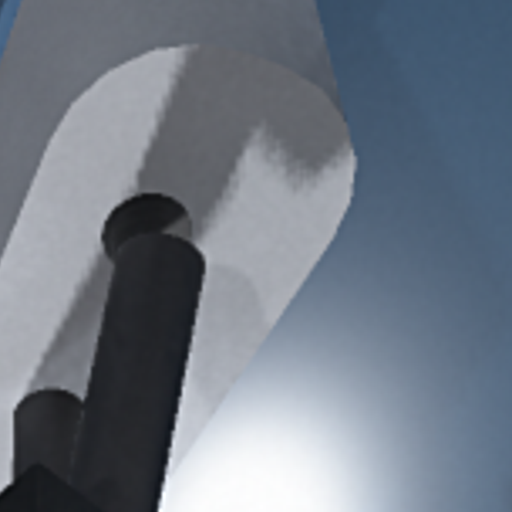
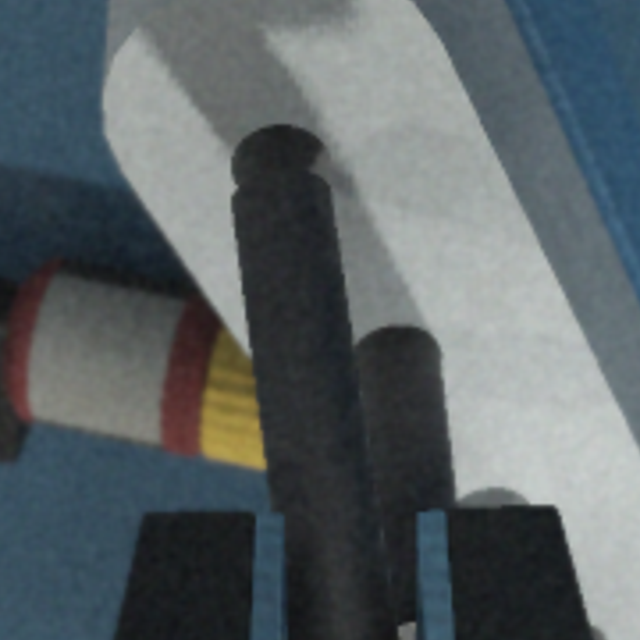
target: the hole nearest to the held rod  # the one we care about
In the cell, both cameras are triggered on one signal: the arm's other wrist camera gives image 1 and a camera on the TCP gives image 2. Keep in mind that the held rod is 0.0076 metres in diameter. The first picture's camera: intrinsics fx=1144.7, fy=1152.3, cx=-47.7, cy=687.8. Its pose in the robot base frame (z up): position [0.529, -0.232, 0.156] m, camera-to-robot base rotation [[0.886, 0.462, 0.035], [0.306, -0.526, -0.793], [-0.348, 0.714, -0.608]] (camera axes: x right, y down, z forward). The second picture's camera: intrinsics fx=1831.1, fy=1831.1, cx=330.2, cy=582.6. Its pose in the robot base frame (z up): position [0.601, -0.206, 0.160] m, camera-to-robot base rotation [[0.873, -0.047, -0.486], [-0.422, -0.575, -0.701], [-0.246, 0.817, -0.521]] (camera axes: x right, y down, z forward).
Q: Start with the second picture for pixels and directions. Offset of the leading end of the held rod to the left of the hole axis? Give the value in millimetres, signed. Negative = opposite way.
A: 0.1
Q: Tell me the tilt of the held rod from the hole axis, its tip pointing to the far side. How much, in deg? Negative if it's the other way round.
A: -21.0
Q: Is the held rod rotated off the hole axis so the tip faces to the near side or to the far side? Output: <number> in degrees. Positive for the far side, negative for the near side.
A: -21.0
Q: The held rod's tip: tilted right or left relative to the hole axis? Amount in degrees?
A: 5.2° left
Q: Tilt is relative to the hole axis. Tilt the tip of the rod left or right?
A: Right
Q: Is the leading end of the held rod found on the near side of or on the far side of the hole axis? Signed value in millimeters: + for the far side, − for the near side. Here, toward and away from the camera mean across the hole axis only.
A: -1.3
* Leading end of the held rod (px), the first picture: (160, 262)
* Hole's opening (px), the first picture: (146, 234)
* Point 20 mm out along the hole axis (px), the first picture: (157, 388)
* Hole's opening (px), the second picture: (281, 167)
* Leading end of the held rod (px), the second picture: (281, 197)
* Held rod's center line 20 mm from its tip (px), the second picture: (315, 439)
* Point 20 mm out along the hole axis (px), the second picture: (287, 340)
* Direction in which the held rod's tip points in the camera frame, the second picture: [-0.13, -0.94, 0.33]
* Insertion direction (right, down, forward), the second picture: [-0.04, -0.76, 0.65]
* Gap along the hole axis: 5.5 mm
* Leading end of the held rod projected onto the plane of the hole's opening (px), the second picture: (279, 153)
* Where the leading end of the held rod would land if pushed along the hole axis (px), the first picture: (157, 224)
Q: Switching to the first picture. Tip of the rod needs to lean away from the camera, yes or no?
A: Yes
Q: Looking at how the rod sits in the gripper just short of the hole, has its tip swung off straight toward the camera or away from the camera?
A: Its tip has swung 16.9° toward the camera.
